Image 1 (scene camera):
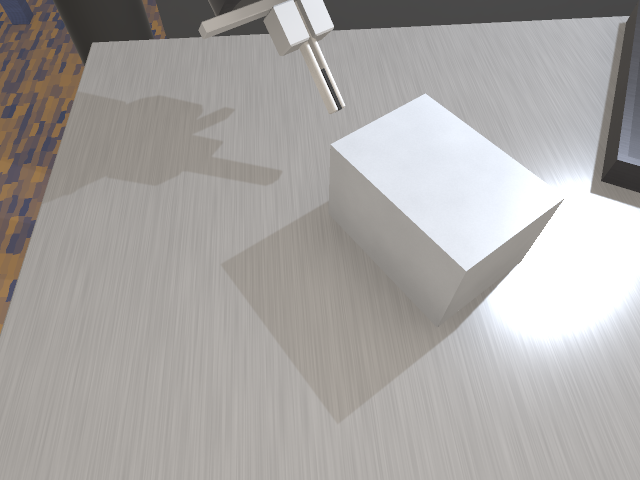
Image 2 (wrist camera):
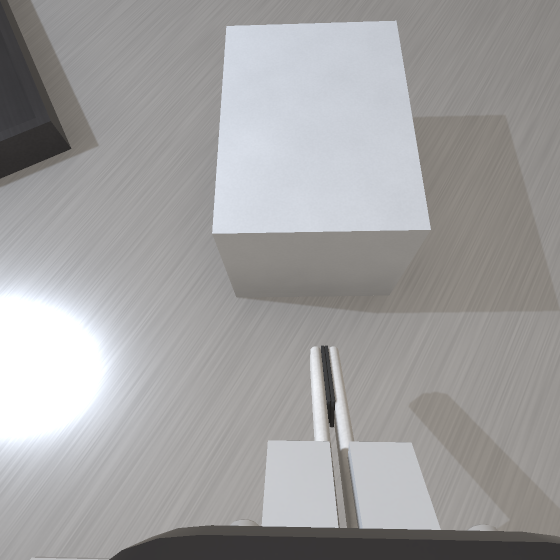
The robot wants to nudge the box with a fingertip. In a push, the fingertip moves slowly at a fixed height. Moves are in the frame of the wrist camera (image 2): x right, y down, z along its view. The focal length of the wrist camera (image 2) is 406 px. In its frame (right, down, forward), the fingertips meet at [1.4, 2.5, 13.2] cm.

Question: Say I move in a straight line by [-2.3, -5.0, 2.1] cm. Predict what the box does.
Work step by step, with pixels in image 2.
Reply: The push goes from [323, 357] to [256, 213].
In image 2, it goes mostly up.
The center of mass is at [311, 167]. Projected to the push's height, it's at [312, 150].
The push's line passes left of the center of mass.
Pushing up, left of the center of mass, turns it clockwise.
Answer: It slides, and turns clockwise by about 15° (seen from above).
